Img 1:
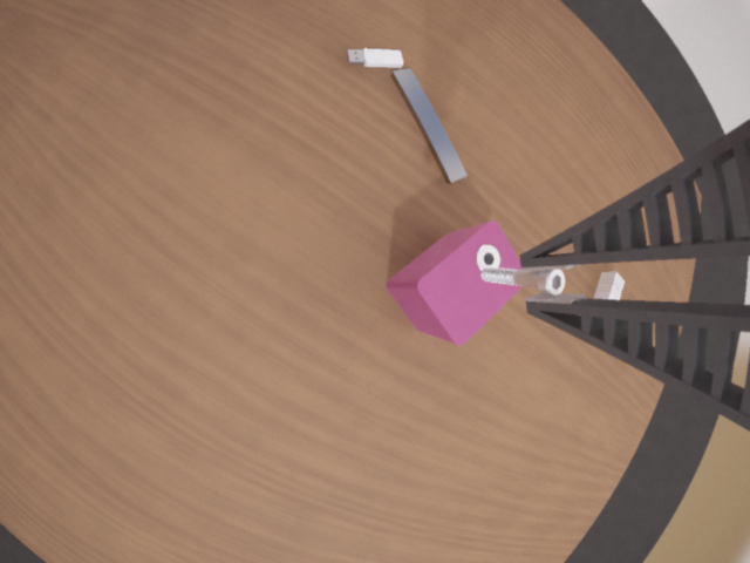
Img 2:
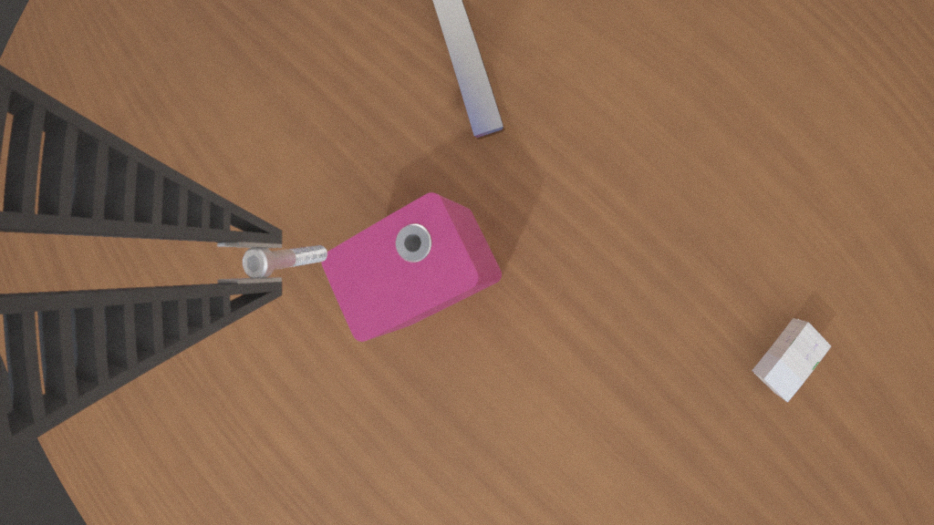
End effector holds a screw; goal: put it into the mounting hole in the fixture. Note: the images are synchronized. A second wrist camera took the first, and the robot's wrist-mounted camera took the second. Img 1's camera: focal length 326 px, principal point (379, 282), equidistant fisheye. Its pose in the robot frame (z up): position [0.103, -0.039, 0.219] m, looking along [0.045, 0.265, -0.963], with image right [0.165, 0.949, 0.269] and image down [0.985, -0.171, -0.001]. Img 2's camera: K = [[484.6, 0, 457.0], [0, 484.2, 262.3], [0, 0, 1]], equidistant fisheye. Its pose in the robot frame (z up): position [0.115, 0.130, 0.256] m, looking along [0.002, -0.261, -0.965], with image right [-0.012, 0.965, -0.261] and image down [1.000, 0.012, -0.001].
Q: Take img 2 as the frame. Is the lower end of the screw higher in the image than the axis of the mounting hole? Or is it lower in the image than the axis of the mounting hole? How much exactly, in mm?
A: lower, 6.3 mm
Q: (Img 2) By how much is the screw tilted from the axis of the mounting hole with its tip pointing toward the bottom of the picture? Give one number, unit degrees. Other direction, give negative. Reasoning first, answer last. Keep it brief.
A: Tip at (320, 253)
30 mm back along its center line: (272, 260)
If it were straight, that would be at (270, 251)
The difference has a component of 9.0 px toward the bottom of the picture
At about 3.28 px/mm, that's 9.0 / 3.28 = 2.7 mm
Its rear end leans asin(2.7 / 30) = 5° that way, so its tip points toward the top of the picture
=> -5
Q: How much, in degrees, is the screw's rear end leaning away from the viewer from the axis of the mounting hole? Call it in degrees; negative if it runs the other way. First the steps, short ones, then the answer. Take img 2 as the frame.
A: Tip at (320, 253)
30 mm back along its center line: (272, 260)
If it were straight, that would be at (270, 251)
The difference has a component of 1.8 px toward the viewer
At about 2.56 px/mm, that's 1.8 / 2.56 = 0.7 mm
Its rear end leans asin(0.7 / 30) = 1° that way, so its tip points away from the viewer
=> -1
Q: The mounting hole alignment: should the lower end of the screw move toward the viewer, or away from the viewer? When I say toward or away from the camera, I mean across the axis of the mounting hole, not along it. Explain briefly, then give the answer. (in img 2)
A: Img 2: tip at (320, 253), mounting hole at (412, 243)
Img 1: tip at (486, 273), mounting hole at (488, 259)
Let g be the gap along the axis, d the offset away from img 2's camera, and s the offset downward in img 2
s ≈ 6.3 mm
In img 2 it looks 32.6 mm out along the axis: 0.35 g + 0.94 d - 0.04 s = 32.6
In img 1 it looks -1.7 mm out along the axis: 0.57 g - 0.82 d - 0.01 s = -1.7
Solving: g = 30.9 mm, d = 23.5 mm
=> toward
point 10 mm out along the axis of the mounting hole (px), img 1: (500, 257)
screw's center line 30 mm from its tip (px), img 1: (536, 279)
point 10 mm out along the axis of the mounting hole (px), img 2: (403, 241)
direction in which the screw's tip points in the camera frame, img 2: [0.24, -0.09, 0.97]
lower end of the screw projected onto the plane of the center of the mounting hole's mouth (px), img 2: (358, 254)
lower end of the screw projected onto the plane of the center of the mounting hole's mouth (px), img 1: (451, 275)
